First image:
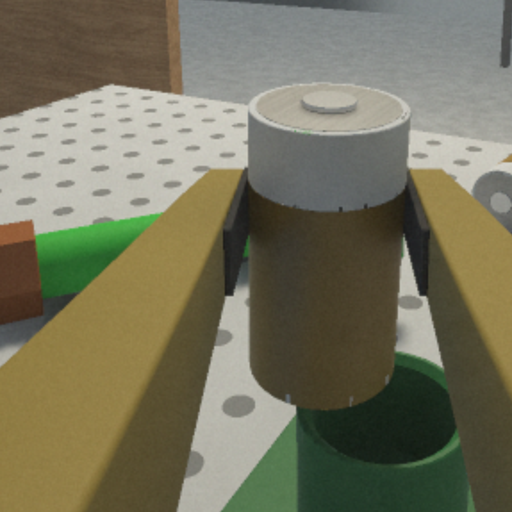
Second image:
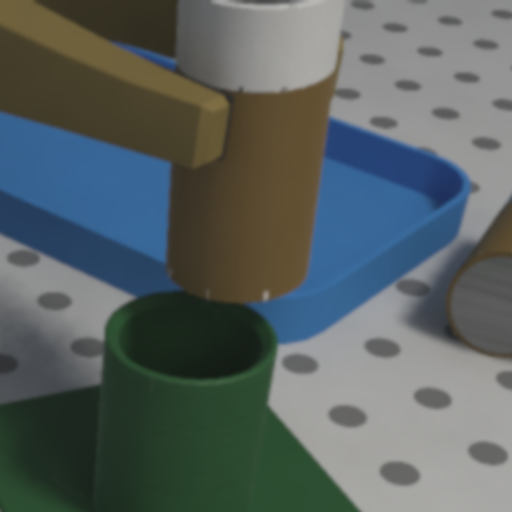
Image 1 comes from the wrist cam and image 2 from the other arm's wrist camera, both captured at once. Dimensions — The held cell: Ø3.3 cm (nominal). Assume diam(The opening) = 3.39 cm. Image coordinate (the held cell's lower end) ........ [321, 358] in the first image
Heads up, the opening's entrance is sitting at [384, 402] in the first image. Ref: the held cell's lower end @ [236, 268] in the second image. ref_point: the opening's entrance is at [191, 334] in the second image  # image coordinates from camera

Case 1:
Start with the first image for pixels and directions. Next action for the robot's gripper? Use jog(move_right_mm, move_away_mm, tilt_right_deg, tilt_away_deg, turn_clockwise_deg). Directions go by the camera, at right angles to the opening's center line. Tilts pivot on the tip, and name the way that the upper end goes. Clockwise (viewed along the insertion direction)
jog(14.4, 0.2, -2, 2, 0)
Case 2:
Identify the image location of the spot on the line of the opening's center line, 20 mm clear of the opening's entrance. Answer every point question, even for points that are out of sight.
[386, 326]
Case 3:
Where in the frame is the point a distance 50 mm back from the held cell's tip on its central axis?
[327, 155]
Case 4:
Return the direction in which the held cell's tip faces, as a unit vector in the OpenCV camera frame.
[-0.03, 0.95, 0.30]
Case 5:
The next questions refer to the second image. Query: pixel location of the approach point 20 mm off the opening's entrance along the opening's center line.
[201, 252]
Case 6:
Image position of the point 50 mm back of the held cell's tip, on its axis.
[257, 36]
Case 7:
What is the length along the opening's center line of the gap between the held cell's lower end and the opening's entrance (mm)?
11.1 mm
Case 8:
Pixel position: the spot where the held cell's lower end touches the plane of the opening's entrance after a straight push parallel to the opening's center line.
[229, 312]
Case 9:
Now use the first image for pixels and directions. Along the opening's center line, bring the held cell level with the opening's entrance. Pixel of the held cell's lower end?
[321, 400]
